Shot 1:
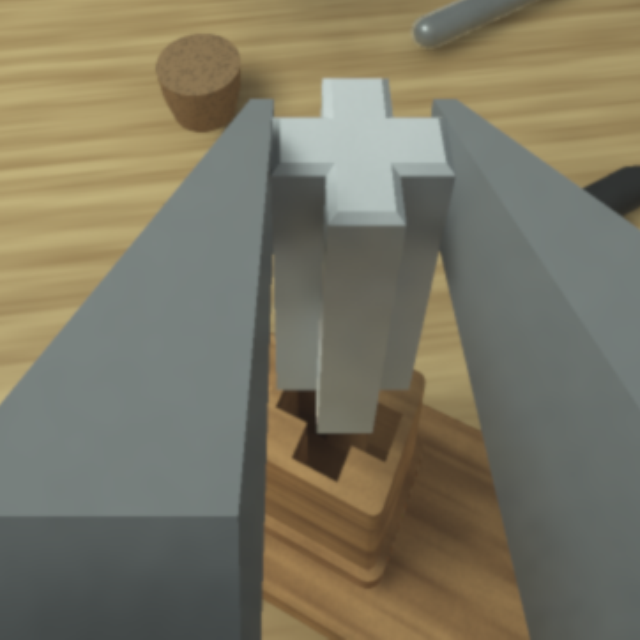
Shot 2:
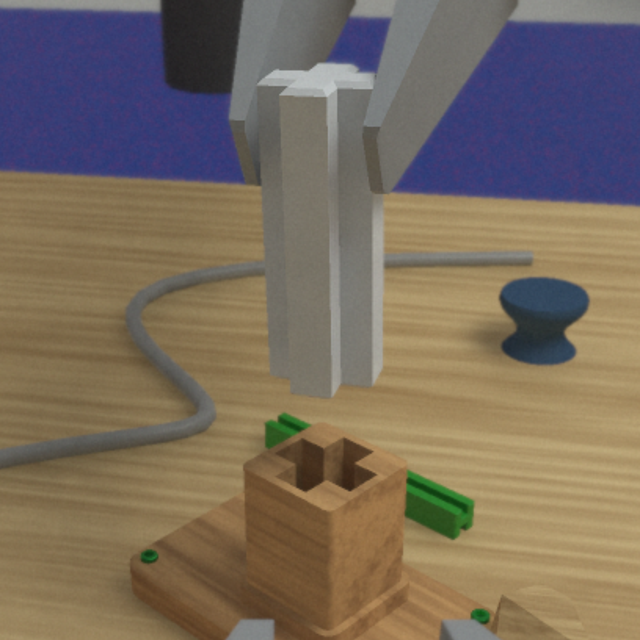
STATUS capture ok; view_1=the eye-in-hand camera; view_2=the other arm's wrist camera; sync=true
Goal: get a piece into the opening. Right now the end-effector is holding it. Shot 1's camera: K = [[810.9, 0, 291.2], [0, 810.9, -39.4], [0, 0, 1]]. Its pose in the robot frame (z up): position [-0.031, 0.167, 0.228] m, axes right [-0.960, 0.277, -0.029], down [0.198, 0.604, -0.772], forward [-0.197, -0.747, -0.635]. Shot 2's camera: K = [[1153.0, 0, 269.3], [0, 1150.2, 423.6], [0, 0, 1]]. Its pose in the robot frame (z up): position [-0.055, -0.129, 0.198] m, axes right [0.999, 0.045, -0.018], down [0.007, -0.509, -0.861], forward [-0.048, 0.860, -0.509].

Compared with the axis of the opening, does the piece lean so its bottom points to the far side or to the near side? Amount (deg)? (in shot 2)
1° to the near side
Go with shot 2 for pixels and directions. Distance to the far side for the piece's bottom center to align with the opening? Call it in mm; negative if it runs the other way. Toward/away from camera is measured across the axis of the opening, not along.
-1.3
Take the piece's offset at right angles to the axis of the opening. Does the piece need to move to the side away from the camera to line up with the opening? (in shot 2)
No
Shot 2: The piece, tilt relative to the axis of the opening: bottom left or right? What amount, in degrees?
1° right
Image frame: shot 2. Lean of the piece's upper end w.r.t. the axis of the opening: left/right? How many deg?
1° left
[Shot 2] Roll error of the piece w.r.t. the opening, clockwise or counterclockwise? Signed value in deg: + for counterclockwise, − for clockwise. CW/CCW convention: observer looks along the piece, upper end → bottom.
26
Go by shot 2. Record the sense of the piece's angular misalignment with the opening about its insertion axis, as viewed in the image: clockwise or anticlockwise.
anticlockwise
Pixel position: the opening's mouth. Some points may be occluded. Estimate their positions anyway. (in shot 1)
[338, 410]
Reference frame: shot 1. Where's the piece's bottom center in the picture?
[341, 365]
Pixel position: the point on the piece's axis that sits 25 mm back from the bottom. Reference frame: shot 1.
[347, 298]
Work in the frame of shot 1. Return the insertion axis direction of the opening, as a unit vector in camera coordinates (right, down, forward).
[0.03, 0.77, 0.63]
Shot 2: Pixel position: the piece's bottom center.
[326, 376]
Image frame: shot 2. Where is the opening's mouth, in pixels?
[325, 463]
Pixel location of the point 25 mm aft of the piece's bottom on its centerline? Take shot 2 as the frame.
[324, 273]
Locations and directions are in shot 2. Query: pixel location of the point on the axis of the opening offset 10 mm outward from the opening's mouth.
[325, 427]
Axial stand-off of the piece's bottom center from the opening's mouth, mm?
22.9 mm
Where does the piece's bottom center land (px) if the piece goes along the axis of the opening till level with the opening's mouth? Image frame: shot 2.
[325, 461]
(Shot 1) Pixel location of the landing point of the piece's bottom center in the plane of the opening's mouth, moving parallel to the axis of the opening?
[340, 417]
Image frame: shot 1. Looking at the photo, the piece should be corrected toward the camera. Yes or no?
No
